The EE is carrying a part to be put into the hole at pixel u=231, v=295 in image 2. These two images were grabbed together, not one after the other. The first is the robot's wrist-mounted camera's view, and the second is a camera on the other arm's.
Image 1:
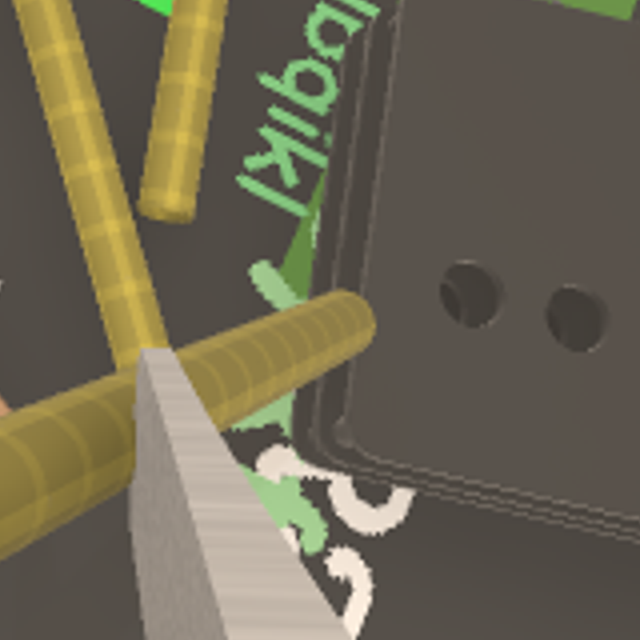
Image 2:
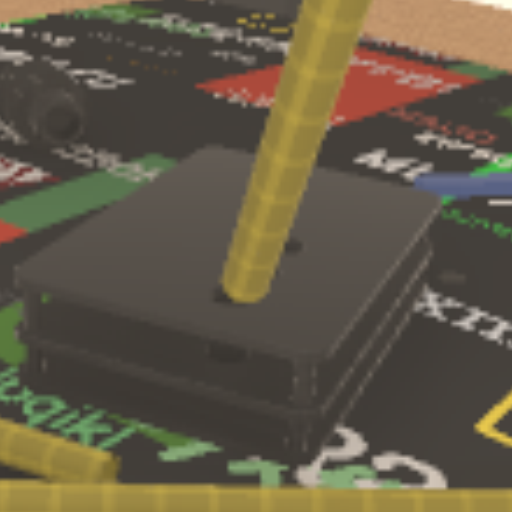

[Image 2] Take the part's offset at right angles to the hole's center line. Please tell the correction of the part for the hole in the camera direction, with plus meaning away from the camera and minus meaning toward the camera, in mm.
+31.1 mm
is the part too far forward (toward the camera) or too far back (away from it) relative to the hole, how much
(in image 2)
too far forward, 31.1 mm
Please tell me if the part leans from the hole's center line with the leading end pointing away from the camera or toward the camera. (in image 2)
away
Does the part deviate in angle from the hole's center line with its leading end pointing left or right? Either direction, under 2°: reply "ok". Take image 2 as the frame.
left
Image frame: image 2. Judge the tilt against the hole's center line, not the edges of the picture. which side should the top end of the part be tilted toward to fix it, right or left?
left
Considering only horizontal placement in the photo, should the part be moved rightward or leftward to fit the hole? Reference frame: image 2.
It should be moved leftward.
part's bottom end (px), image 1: (342, 323)
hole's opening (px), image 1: (473, 294)
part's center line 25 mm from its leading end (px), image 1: (309, 338)
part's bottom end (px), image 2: (245, 282)
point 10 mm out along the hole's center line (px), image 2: (234, 259)
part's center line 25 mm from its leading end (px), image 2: (266, 217)
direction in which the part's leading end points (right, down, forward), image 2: [-0.18, 0.44, 0.88]
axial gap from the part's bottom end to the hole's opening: 18.5 mm
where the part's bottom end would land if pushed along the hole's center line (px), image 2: (238, 355)
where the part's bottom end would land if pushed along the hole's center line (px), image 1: (305, 336)
